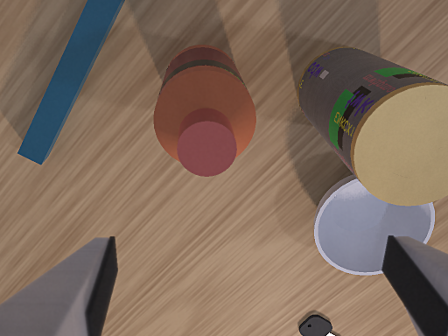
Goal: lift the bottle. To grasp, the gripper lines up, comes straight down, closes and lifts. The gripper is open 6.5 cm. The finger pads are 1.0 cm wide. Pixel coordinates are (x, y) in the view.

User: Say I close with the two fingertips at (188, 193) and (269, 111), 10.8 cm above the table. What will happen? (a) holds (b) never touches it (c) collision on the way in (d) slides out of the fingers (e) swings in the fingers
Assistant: d
